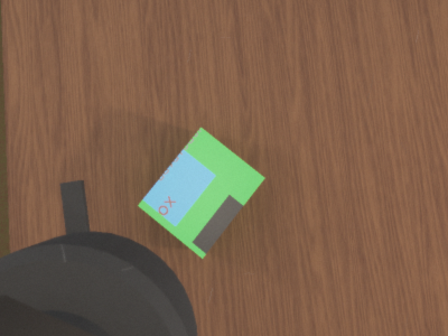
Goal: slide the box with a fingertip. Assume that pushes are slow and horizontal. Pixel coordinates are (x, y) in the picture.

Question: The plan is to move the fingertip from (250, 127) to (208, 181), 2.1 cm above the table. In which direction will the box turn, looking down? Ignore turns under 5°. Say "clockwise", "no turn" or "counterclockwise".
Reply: no turn
